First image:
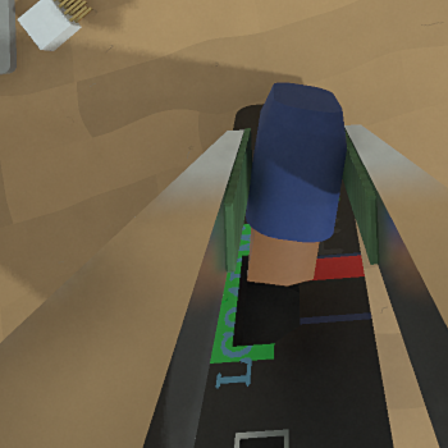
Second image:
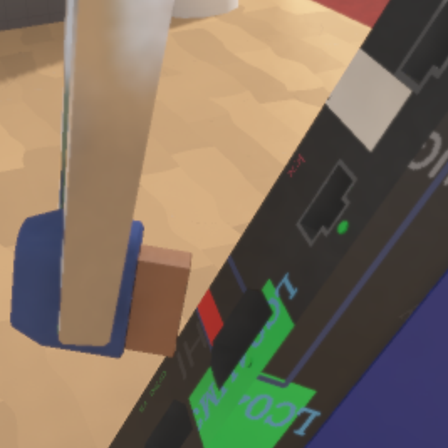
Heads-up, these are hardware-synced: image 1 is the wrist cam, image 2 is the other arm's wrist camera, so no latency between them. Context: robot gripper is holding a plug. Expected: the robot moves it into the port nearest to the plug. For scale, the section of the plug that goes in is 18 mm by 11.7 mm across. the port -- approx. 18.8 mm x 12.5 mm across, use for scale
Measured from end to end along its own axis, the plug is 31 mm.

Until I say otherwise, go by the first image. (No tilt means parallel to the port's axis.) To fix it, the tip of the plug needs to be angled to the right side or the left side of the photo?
It needs to be angled to the right side.

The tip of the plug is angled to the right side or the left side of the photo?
It is angled to the left side.

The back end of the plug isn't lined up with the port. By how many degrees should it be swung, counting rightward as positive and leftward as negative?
-17°

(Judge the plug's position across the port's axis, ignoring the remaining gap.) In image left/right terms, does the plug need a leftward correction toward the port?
Yes

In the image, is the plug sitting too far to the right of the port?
Yes

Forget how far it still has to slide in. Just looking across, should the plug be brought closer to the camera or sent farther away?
farther away

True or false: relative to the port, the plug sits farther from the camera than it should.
False

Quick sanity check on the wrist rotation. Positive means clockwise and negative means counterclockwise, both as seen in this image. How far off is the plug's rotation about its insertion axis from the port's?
-2°

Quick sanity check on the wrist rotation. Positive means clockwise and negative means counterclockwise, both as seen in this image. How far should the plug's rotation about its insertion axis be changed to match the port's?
2°

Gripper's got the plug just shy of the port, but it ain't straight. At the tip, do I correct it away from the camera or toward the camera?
Away
